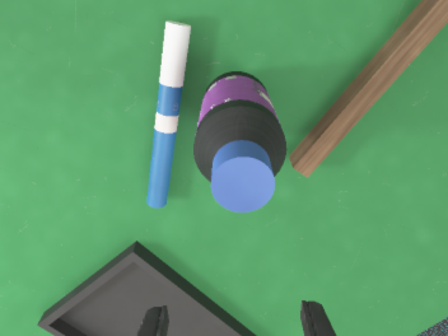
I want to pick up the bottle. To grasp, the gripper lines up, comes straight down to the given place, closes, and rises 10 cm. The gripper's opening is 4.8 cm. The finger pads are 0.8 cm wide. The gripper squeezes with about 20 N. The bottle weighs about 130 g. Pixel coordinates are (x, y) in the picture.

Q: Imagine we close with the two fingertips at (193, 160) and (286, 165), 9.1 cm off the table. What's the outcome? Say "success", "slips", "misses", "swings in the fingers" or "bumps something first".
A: success
